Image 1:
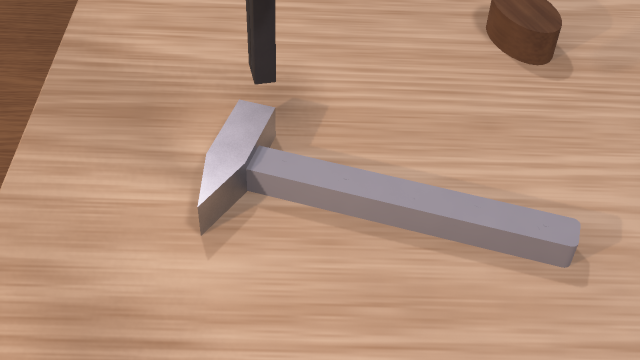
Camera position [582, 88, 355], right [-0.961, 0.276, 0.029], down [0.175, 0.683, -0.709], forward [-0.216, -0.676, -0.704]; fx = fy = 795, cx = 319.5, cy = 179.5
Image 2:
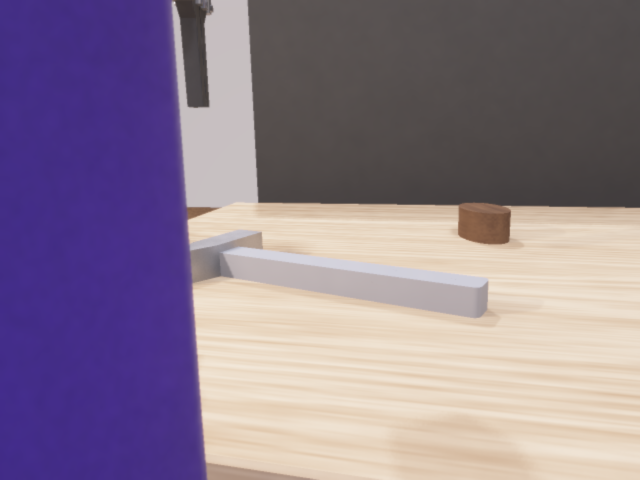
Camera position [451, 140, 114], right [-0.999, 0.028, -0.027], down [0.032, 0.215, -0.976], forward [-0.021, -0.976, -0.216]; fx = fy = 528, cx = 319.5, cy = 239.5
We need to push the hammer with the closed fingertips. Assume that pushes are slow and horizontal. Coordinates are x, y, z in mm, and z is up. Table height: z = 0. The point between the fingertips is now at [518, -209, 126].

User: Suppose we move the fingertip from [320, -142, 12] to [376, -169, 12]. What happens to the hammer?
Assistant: It slides along with almost no turn.
